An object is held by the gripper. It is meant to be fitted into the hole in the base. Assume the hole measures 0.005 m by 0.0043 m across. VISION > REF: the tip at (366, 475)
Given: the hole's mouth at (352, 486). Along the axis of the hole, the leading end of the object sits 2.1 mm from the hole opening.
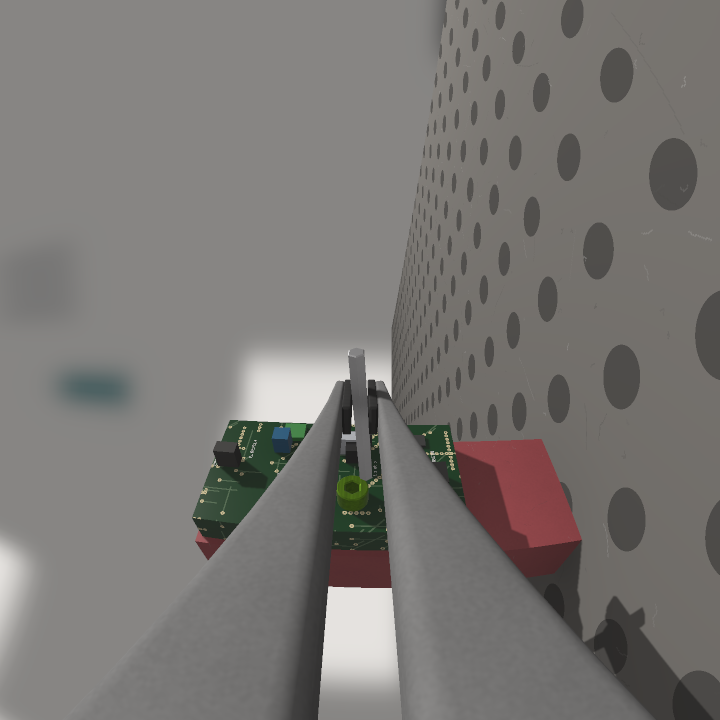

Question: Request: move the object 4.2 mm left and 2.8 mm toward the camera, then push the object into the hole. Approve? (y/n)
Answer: No. Tilt the object's tail end 4° right, pivoting on its tip. Then make that move, and push it straight in.
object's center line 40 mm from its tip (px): (357, 370)
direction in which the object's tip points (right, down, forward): [0.06, 0.83, 0.55]
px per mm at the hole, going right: 3.2
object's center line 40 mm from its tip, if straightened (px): (367, 370)
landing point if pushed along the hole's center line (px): (366, 480)
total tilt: 4°
